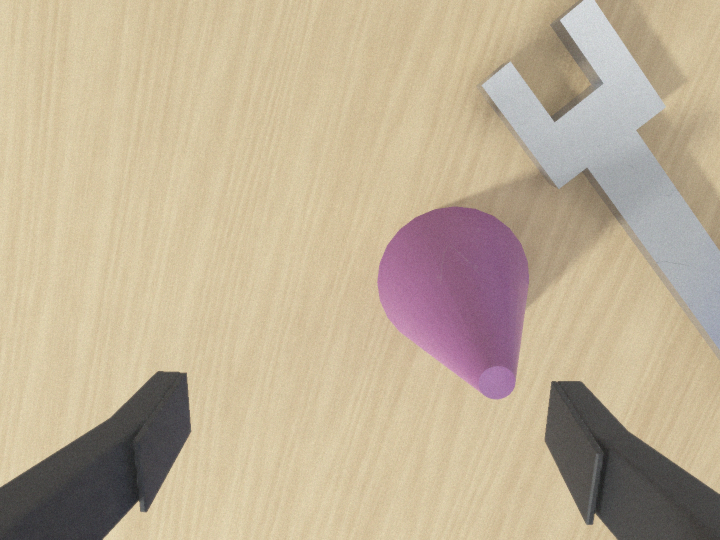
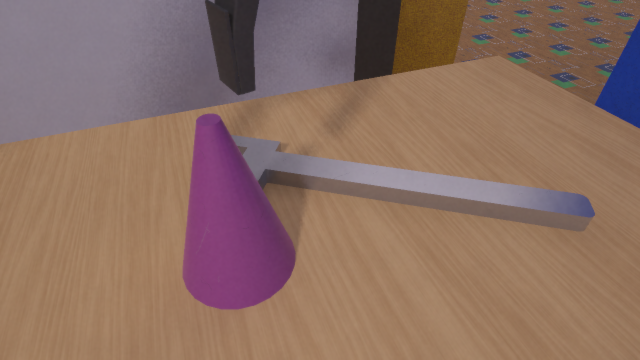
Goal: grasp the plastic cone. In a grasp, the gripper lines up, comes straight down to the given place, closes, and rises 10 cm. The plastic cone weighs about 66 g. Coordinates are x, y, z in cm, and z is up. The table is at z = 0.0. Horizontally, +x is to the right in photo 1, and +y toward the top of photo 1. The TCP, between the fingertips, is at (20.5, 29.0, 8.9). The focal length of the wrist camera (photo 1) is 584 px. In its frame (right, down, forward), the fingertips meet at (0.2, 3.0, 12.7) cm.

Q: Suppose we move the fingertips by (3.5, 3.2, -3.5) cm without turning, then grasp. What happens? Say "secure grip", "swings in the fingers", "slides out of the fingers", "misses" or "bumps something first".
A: misses
